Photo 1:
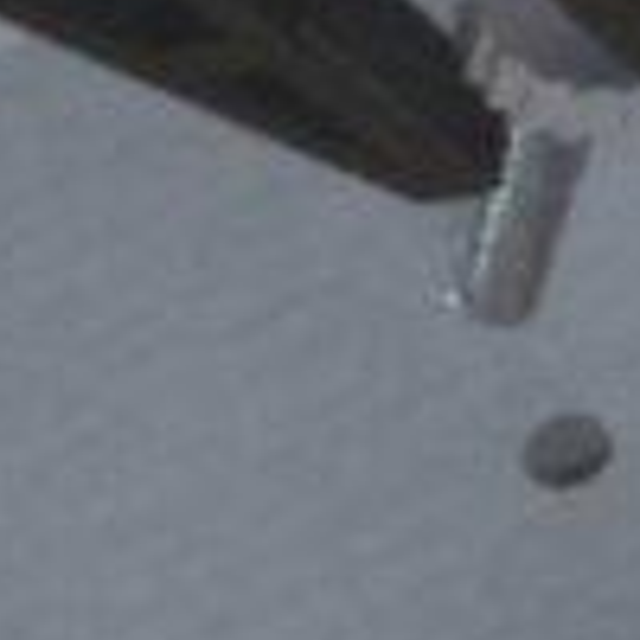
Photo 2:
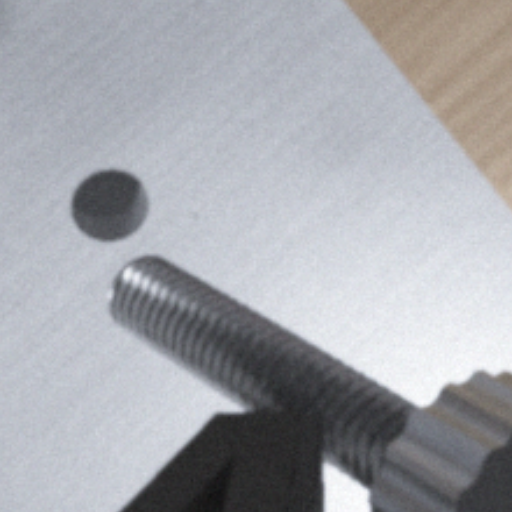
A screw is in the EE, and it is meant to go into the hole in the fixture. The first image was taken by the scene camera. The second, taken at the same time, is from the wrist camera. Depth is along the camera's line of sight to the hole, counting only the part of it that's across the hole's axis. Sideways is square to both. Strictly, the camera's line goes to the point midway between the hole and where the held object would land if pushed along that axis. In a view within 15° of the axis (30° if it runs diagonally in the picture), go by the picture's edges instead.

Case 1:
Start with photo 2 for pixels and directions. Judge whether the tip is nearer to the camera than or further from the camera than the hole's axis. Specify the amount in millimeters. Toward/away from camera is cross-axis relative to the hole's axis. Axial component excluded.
Nearer, 0.2 mm
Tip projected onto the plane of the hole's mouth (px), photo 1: [568, 448]
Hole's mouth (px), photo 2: [110, 205]
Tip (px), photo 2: [139, 291]
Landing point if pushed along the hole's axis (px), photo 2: [110, 203]
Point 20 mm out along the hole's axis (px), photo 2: [141, 298]

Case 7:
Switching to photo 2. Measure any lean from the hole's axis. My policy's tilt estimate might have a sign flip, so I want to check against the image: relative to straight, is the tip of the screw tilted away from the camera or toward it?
The tip is tilted toward the camera.

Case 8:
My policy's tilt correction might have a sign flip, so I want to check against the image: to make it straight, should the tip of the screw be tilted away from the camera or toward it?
The tip should be tilted away from the camera.
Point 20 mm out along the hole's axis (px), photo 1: [489, 290]

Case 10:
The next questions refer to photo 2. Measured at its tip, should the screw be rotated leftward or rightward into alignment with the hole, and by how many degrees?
Rightward, 23°

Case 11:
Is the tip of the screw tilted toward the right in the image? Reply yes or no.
no
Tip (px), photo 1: [494, 295]
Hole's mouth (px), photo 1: [568, 450]
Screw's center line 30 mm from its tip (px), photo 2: [418, 463]
